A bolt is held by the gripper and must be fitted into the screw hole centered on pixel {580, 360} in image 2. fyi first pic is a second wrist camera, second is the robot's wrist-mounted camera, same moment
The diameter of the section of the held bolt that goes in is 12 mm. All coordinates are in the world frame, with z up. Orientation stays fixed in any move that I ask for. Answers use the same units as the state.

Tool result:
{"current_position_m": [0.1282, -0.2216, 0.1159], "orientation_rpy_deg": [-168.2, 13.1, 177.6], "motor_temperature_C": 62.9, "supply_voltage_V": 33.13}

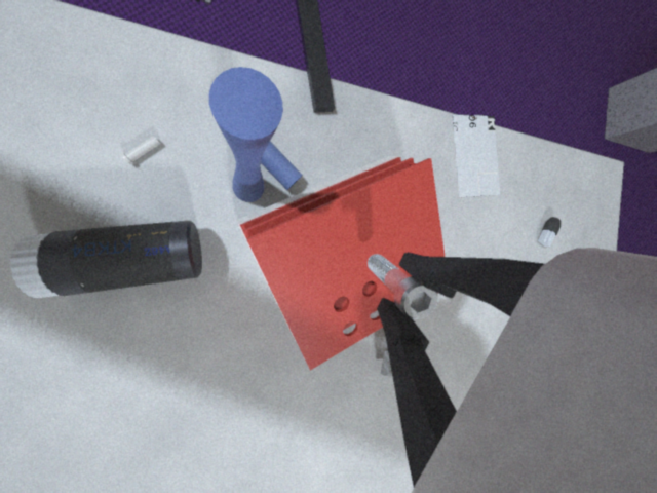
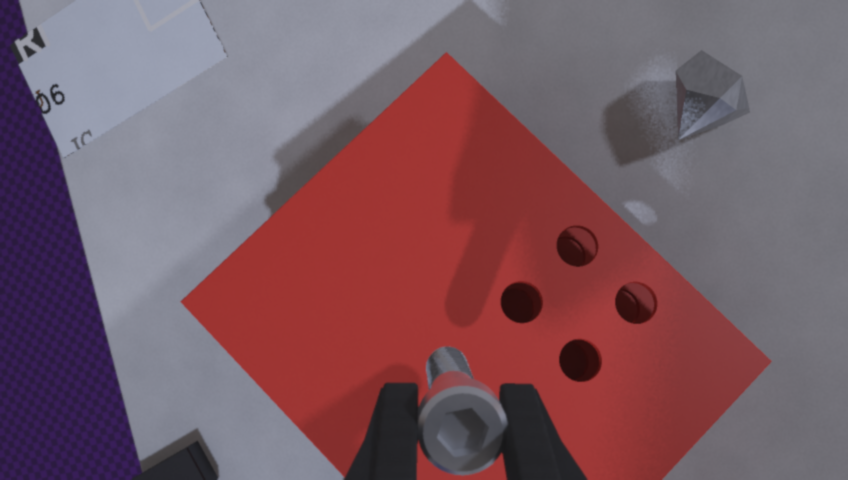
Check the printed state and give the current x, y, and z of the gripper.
[0.1282, -0.2216, 0.1159]
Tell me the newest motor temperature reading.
62.9 C
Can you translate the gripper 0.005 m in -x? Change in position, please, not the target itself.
[-0.0050, 0.0000, 0.0000]
